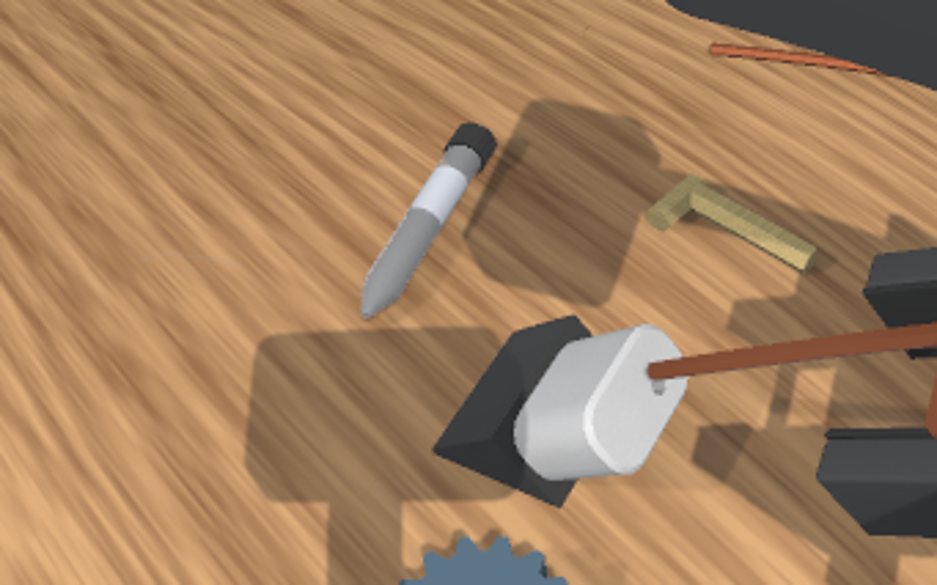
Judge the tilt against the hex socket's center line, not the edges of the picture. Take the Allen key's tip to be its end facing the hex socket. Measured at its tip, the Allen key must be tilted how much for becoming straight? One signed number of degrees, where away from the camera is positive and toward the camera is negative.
+1.8°
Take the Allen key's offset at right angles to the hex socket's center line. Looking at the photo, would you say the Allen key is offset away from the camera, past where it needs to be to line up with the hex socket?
No
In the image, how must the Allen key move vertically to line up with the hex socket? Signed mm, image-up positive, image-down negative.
-3.2 mm
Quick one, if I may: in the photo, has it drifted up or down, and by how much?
Up, 3.2 mm
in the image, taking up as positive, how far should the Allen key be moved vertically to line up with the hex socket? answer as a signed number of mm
-3.2 mm
